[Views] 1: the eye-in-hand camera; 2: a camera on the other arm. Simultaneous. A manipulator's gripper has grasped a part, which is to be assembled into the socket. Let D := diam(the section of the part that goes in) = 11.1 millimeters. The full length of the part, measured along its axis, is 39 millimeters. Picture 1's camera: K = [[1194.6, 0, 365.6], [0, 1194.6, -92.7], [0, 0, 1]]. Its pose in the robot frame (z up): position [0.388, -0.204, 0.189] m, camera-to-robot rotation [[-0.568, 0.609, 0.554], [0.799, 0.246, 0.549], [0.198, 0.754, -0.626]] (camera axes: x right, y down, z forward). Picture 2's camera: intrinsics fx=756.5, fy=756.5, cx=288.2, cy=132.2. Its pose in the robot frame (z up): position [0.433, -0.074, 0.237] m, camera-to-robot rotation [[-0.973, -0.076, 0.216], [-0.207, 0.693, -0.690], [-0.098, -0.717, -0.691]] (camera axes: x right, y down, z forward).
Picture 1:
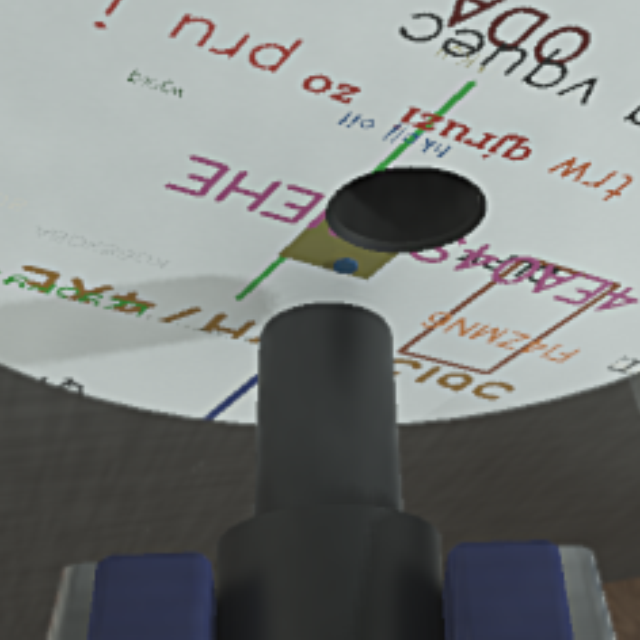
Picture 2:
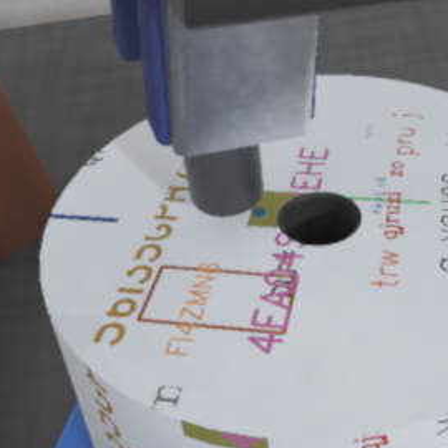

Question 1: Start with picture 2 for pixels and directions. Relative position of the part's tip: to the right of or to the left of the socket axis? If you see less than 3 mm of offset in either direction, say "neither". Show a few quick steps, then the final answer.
Tip at [227, 194], socket at [319, 217]
Gap along the axis ≈ 3.9 mm
Pushed straight in, it lands at [230, 214]
Its miss has a component of 88.3 px to the left
Scale that way ≈ 6.59 px/mm
Offset = 88.3 / 6.59 = 13.4 mm
So: Left

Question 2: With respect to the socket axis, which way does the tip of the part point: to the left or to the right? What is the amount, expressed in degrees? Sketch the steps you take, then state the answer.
Tip at [227, 194]
10 mm back along its center line: [220, 139]
If it were straight, that would be at [220, 139]
The difference has a component of 0.0 px to the left
At about 7.01 px/mm, that's 0.0 / 7.01 = 0.0 mm
Its tail end leans asin(0.0 / 10) = 0° that way
So: 0°
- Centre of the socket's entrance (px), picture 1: [406, 211]
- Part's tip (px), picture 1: [325, 332]
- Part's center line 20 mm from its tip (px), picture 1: [329, 600]
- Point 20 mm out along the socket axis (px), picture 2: [313, 103]
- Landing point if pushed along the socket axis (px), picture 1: [325, 289]

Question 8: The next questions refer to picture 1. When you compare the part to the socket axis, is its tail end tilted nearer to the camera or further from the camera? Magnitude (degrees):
0°
